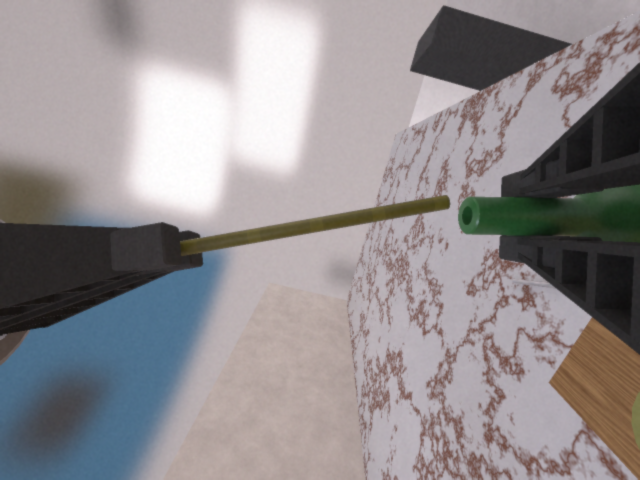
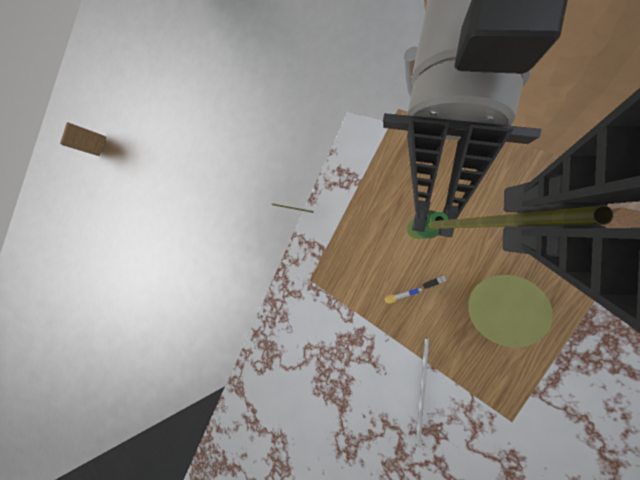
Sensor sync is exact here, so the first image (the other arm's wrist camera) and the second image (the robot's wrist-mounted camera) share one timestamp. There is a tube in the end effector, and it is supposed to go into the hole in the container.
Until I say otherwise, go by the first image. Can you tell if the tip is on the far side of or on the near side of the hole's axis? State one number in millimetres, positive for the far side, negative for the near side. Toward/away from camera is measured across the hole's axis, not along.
5
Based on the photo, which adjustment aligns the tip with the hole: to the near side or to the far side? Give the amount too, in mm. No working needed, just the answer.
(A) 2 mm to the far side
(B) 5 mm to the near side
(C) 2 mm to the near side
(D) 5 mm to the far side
B
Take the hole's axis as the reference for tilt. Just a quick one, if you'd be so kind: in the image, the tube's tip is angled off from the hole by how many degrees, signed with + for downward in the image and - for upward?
-11°
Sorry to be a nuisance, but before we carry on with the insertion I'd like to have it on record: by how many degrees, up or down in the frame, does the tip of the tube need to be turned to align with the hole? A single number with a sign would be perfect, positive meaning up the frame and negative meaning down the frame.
-11°
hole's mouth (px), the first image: [467, 215]
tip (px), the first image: [446, 202]
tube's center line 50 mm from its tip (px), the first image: [285, 230]
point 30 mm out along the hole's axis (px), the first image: [364, 214]
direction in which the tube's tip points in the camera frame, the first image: [0.98, -0.17, 0.01]
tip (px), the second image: [432, 225]
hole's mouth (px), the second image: [439, 220]
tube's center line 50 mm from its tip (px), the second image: [472, 222]
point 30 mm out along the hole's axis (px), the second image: [450, 215]
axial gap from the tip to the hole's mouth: 4 mm
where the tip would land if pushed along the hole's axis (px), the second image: [430, 225]
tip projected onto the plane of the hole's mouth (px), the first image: [459, 202]
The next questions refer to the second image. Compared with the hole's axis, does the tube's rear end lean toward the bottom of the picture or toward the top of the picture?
down
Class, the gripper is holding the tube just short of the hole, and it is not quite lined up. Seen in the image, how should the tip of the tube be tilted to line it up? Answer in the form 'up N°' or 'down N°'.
down 2°
